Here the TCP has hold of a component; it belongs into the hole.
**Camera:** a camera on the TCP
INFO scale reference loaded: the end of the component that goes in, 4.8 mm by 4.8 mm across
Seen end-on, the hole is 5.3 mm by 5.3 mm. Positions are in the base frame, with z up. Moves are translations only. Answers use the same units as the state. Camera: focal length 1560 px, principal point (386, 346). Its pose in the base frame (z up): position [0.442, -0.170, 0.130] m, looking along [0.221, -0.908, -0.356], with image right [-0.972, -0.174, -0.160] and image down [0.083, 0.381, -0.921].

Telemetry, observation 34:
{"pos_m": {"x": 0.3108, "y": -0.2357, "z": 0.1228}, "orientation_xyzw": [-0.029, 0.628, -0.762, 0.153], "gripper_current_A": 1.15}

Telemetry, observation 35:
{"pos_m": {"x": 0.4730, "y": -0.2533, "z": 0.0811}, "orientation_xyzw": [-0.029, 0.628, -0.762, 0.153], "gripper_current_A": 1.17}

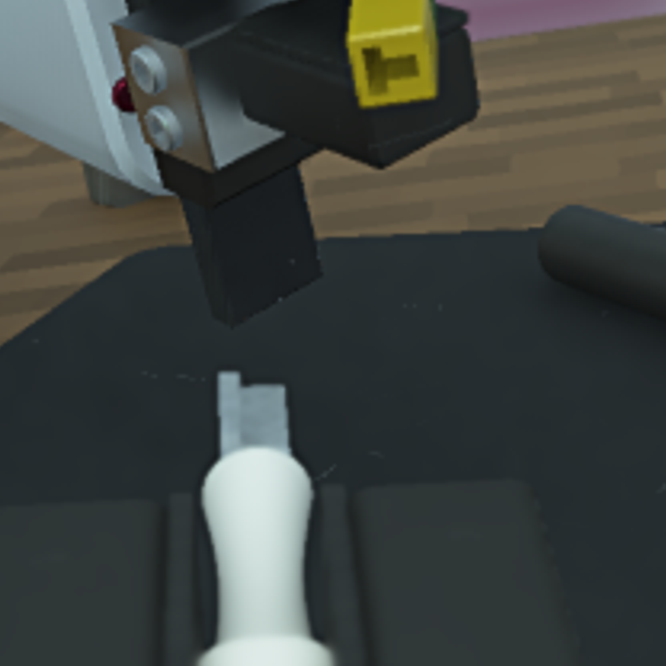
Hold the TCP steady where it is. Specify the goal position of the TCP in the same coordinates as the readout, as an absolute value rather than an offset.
{"x": 0.4730, "y": -0.2533, "z": 0.0811}

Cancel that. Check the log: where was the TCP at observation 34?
{"x": 0.3108, "y": -0.2357, "z": 0.1228}

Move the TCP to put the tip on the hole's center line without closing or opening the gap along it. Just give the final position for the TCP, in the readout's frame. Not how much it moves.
{"x": 0.4631, "y": -0.2537, "z": 0.0843}
